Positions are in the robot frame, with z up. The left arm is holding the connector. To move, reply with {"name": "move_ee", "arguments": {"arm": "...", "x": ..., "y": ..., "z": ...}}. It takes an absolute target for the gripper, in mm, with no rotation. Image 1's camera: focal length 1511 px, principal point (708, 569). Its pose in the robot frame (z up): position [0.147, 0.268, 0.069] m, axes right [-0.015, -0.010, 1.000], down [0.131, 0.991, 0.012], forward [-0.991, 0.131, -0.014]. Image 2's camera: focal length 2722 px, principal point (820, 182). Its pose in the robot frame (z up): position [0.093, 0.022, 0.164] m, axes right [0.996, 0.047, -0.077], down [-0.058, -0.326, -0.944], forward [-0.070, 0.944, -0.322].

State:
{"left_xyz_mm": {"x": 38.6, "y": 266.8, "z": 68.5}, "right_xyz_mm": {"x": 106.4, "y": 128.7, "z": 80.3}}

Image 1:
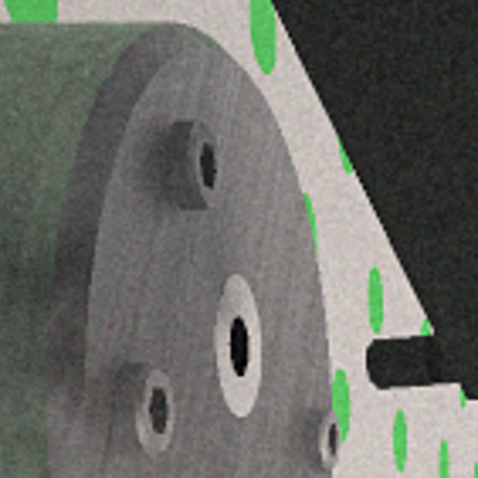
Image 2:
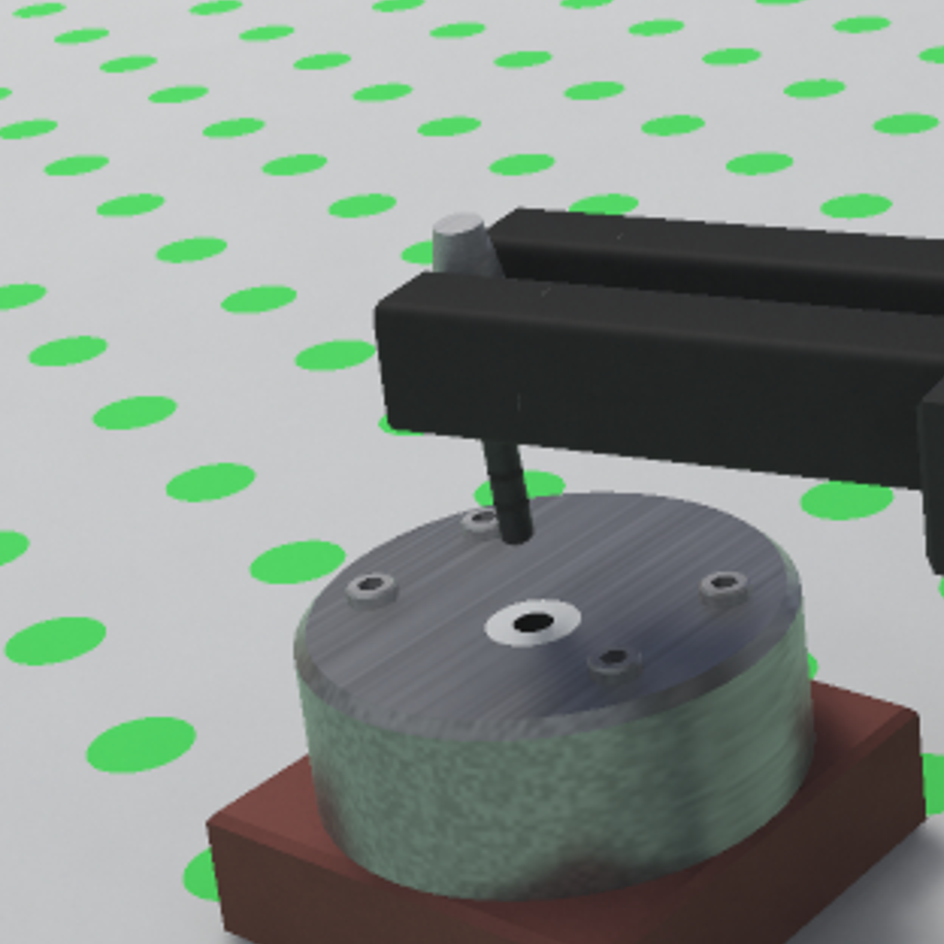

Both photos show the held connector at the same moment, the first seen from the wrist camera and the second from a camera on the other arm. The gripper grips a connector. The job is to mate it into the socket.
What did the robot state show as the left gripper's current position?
{"x": 38.6, "y": 266.8, "z": 68.5}
